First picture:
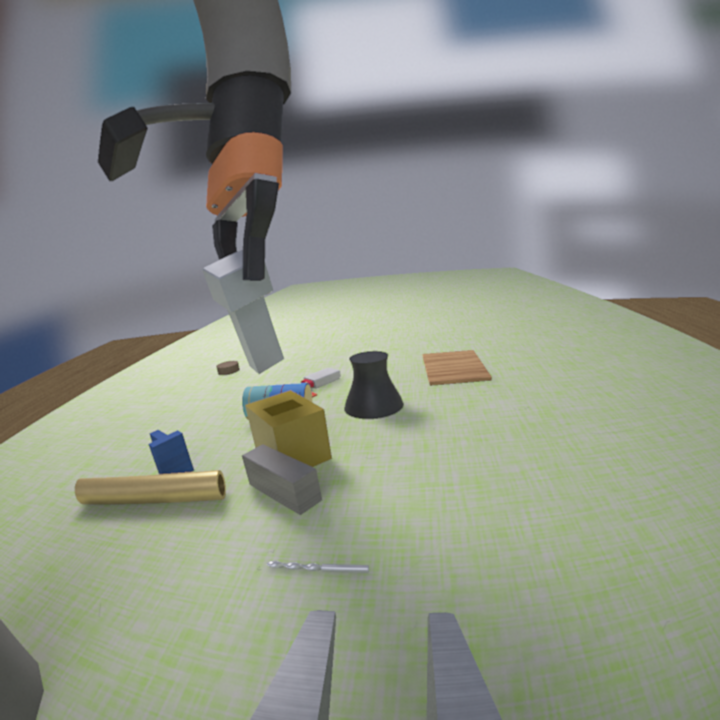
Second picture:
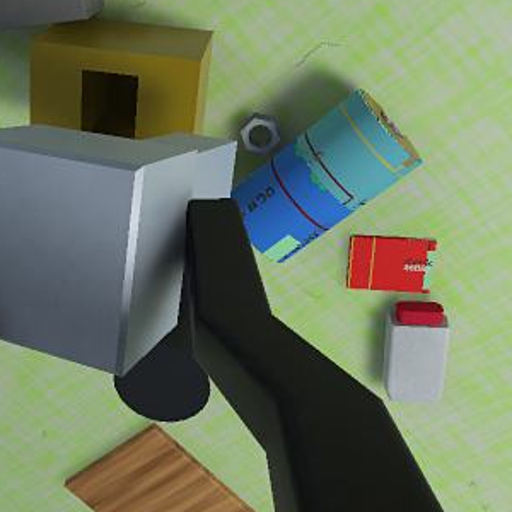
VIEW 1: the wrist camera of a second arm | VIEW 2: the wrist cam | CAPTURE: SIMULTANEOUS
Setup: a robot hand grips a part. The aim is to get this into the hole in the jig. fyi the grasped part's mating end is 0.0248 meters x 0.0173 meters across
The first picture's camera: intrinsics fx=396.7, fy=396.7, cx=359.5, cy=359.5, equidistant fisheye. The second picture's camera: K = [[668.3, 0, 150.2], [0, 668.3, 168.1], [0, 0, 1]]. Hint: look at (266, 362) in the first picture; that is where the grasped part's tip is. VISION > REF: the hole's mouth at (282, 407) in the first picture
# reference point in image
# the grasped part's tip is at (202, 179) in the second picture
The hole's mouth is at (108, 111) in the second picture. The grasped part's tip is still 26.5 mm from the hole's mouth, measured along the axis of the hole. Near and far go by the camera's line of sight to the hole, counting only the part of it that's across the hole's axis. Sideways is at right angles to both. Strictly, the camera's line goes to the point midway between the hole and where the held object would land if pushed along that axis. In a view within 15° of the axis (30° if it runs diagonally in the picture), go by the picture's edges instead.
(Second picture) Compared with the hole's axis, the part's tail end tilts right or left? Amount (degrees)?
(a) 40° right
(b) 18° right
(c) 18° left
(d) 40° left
c
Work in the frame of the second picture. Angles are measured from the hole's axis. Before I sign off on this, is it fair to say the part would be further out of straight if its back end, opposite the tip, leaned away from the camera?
No
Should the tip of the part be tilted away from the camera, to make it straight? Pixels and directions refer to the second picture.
No
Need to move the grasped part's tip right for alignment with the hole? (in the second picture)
no
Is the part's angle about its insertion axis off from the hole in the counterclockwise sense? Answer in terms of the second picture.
Yes.
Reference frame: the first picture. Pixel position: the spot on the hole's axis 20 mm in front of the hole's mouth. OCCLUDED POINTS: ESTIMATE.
(277, 382)
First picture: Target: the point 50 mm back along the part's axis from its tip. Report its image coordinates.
(247, 309)
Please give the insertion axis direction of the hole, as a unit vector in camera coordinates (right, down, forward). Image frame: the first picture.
[0.11, 0.95, 0.30]
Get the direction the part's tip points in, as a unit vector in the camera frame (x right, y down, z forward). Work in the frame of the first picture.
[0.16, 0.79, 0.60]
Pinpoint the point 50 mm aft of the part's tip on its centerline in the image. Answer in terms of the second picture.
(131, 210)
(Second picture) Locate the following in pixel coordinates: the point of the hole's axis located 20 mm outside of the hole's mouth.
(92, 133)
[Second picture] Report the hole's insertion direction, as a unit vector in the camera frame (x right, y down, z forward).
[0.18, -0.40, 0.90]
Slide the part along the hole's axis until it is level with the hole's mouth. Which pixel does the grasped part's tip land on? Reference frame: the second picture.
(211, 144)
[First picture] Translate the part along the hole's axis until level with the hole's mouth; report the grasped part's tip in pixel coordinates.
(272, 393)
